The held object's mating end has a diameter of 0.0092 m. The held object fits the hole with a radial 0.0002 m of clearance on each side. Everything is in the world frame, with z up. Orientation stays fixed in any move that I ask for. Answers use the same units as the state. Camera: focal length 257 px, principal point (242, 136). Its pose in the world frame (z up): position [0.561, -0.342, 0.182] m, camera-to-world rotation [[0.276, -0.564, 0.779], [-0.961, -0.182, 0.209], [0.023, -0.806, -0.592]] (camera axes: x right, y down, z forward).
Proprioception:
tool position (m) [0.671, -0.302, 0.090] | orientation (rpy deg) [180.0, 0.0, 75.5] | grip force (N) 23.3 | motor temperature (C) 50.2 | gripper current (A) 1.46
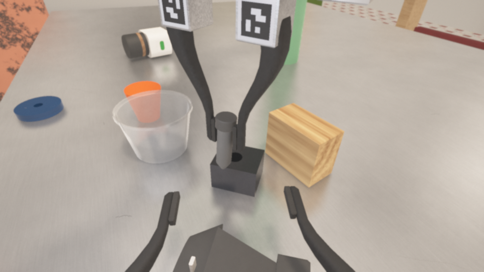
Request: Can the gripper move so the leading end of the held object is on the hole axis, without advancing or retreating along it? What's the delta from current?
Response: [0.012, -0.004, 0.000]
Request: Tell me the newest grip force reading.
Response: 23.3 N
